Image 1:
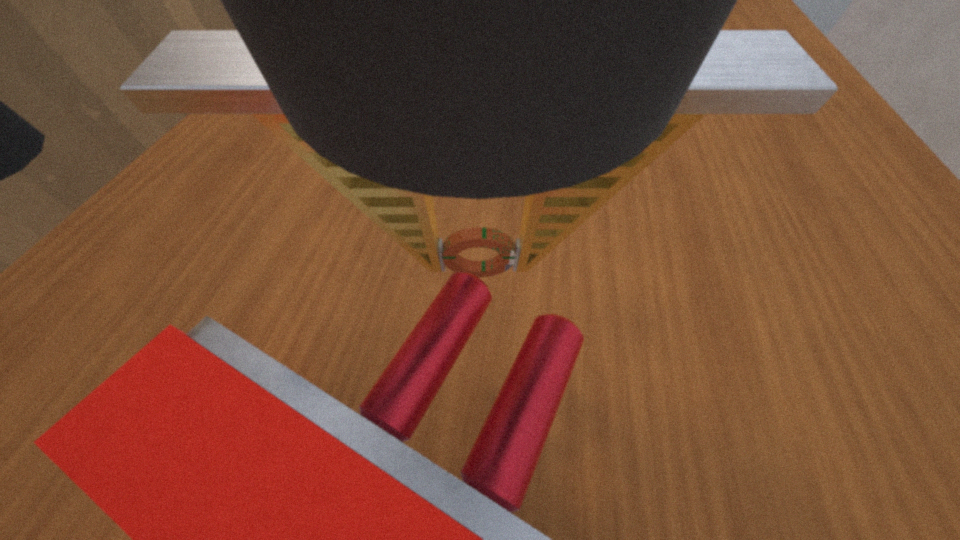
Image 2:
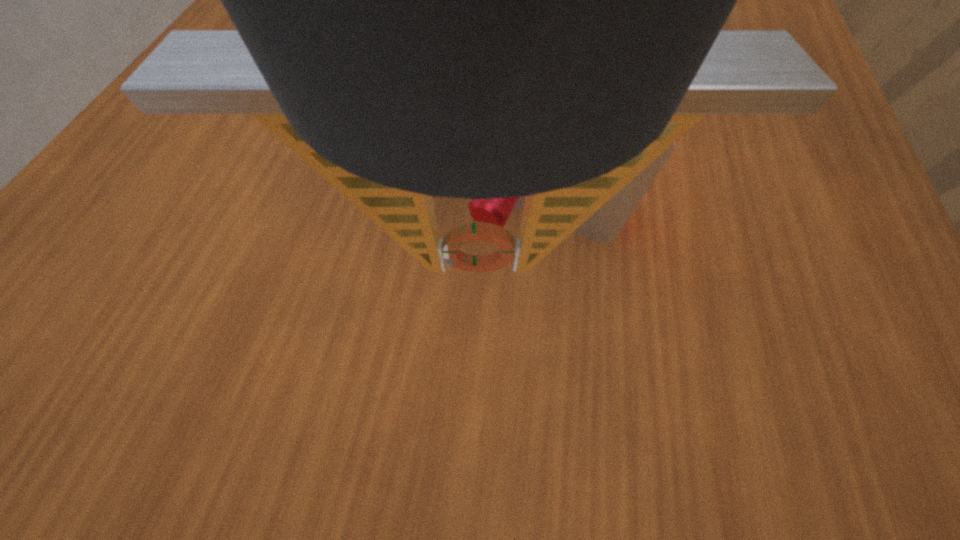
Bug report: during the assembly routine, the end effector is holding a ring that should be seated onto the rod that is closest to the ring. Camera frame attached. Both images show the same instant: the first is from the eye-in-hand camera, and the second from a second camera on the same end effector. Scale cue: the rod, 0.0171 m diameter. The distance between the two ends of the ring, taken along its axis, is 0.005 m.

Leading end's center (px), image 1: (478, 260)
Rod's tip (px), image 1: (473, 284)
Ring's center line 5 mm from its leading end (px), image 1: (478, 249)
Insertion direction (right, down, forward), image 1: [-0.47, 0.72, -0.51]
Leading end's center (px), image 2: (478, 243)
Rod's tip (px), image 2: (483, 218)
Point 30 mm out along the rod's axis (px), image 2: (446, 277)
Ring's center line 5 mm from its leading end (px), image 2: (478, 254)
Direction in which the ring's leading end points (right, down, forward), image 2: [0.00, -0.86, 0.51]
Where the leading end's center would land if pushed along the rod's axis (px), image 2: (491, 222)
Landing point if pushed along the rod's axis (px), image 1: (464, 281)
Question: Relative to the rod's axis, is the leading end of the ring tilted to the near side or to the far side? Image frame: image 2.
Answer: Far side
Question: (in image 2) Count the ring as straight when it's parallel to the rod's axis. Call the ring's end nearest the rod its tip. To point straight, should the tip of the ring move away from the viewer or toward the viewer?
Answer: toward
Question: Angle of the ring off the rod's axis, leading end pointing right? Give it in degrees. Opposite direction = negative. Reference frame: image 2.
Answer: -25.6
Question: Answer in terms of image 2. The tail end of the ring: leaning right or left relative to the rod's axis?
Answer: Right
